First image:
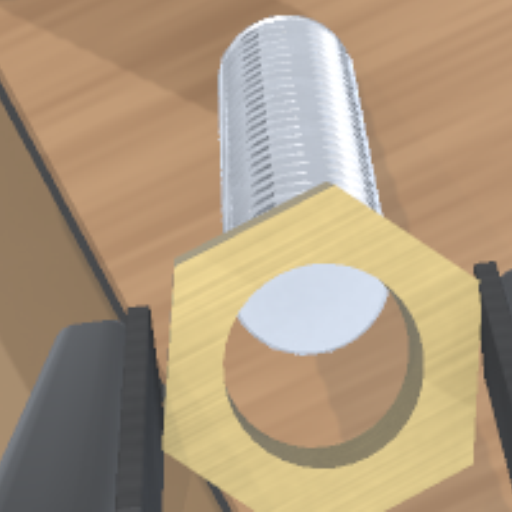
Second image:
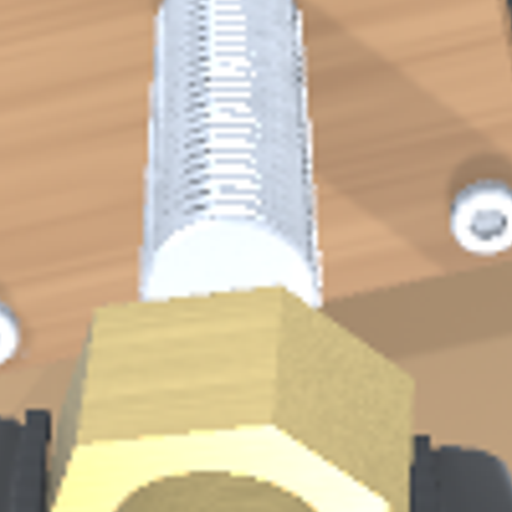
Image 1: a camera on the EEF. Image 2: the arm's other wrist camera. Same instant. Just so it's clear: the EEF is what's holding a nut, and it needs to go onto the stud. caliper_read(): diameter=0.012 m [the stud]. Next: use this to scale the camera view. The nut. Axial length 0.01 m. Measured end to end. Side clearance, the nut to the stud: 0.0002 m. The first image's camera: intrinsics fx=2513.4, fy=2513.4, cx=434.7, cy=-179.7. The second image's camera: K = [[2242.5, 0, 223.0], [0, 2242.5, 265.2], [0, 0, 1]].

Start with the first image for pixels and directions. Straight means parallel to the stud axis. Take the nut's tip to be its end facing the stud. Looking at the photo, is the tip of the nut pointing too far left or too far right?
It's pointing too far left.

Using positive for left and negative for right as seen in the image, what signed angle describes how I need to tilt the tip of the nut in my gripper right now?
-3°

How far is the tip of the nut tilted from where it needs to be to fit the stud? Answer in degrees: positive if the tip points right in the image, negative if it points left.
-3°

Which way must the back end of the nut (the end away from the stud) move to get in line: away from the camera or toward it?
Away from the camera
